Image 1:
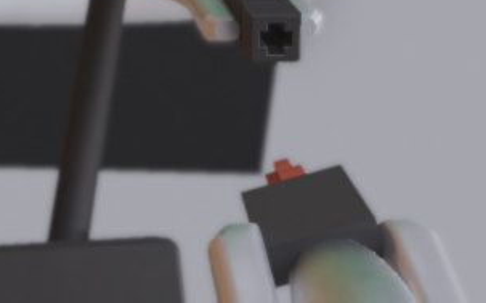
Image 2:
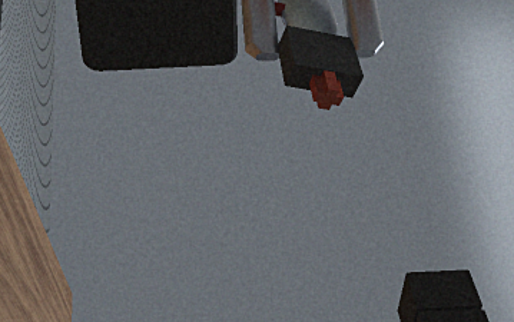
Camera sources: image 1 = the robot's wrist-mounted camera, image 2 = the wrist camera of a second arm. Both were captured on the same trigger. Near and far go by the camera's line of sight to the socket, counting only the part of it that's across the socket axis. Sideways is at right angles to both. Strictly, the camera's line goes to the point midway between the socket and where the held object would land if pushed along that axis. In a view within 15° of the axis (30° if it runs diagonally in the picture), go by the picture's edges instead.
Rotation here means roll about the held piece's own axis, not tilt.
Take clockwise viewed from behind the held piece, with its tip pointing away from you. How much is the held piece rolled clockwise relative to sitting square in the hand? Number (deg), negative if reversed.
-16
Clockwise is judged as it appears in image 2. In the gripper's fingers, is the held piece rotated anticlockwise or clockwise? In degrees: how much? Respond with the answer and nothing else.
Clockwise, 16°
